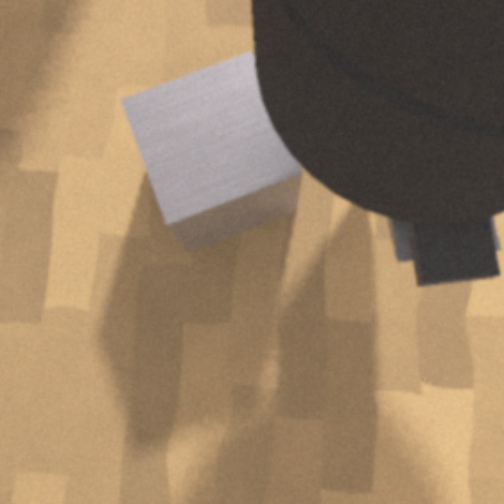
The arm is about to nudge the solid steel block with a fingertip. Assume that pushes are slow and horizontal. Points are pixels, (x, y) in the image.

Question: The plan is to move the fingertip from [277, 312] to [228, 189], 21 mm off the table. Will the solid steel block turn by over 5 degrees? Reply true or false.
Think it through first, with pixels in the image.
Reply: In the image, it goes mostly up.
The center of mass is at [217, 160].
The push's line passes through the center of mass.
Pushing up, through the center of mass, slides it with almost no turn.
Answer: false
